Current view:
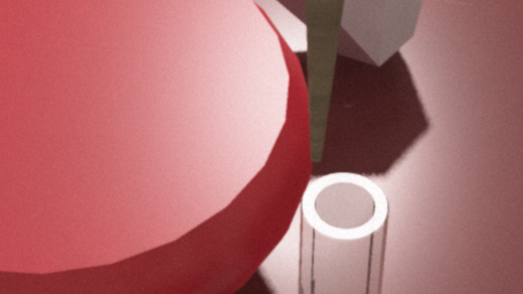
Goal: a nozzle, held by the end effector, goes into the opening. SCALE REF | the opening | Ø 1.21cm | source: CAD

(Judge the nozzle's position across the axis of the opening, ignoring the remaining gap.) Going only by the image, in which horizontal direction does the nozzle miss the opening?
Leftward
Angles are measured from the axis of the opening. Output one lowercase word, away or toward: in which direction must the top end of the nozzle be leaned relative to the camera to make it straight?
toward
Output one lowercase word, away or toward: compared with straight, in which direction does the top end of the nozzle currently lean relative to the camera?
away
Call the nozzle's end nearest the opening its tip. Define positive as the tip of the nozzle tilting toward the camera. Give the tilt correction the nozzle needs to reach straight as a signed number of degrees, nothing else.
-20
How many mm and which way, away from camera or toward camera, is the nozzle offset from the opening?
6 mm toward the camera.
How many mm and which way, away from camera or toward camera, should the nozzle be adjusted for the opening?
6 mm away from the camera.
